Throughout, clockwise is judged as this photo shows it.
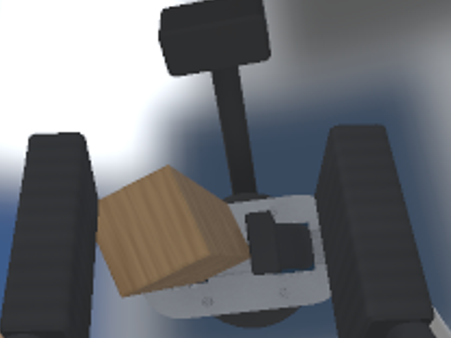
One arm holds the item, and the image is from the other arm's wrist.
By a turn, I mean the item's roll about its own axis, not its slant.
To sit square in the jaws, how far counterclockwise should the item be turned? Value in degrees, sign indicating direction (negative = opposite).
-18.7

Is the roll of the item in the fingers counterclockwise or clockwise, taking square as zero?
counterclockwise

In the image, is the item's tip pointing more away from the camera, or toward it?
toward
